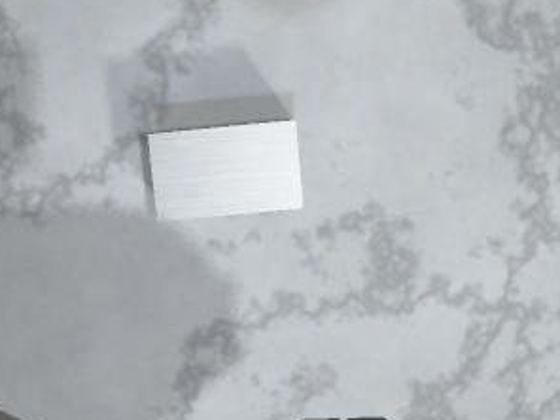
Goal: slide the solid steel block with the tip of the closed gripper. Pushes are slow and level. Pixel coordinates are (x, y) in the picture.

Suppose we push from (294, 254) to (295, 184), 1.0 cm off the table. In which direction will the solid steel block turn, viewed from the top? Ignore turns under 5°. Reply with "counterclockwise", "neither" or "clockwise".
counterclockwise
